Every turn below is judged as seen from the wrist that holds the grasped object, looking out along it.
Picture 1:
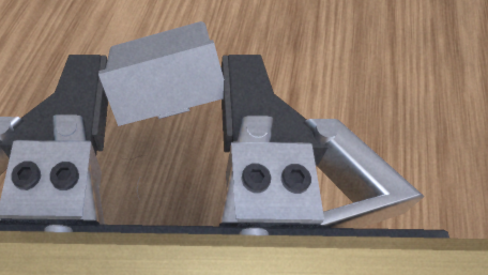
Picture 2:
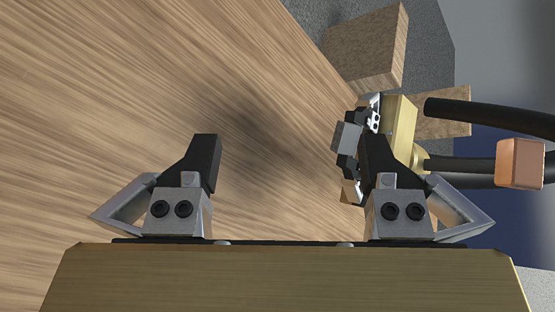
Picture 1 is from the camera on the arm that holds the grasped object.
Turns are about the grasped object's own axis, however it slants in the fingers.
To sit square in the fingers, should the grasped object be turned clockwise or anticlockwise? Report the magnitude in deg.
15.4 degrees clockwise
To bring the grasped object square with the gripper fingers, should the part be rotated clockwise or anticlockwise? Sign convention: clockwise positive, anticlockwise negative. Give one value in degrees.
15.4
